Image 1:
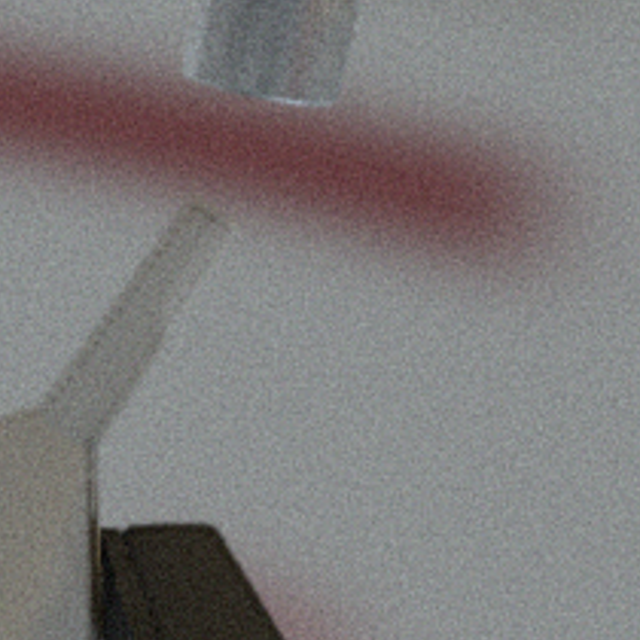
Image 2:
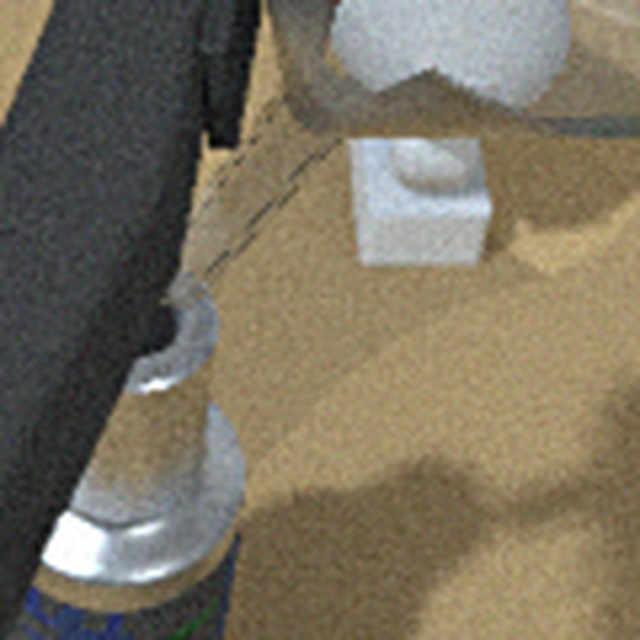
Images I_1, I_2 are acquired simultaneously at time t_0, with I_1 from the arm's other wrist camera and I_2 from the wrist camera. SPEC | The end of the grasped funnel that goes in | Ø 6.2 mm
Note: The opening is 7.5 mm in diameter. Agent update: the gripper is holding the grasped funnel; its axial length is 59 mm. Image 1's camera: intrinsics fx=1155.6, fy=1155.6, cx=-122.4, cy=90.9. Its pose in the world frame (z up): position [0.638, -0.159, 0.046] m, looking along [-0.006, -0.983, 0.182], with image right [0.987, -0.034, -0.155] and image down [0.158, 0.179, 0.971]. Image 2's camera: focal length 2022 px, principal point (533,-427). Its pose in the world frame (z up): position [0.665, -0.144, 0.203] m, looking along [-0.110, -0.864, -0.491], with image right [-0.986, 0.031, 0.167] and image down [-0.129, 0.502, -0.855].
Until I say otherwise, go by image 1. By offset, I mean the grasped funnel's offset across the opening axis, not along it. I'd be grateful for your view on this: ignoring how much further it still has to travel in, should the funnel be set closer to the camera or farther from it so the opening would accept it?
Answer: farther

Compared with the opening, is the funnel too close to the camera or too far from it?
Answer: Too close

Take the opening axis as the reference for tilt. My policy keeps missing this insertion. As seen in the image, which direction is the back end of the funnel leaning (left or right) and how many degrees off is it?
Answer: Left, 21.2 degrees

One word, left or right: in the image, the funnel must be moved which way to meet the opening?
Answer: right

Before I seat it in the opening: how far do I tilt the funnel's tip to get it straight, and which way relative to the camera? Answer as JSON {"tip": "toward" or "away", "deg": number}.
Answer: {"tip": "toward", "deg": 9.2}
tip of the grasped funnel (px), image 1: (216,210)
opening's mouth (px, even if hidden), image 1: (257,88)
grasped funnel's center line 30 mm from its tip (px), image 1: (28,482)
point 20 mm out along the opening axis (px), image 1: (210,298)
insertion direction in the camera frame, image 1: [0.15, -0.97, -0.18]
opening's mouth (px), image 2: (140,319)
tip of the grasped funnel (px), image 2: (174,280)
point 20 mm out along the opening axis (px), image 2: (158,150)
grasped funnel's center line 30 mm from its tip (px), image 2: (362,50)
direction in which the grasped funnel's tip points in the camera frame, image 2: [-0.54, 0.72, 0.44]
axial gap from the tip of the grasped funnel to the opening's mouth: 11 mm
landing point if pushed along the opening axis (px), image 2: (164,367)
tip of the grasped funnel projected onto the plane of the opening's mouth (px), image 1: (241,92)

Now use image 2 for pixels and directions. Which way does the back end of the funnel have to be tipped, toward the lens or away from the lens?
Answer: Away from the lens

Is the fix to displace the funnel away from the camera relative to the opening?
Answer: Yes

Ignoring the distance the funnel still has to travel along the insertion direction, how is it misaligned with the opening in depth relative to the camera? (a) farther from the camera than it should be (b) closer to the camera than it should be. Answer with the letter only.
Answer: b
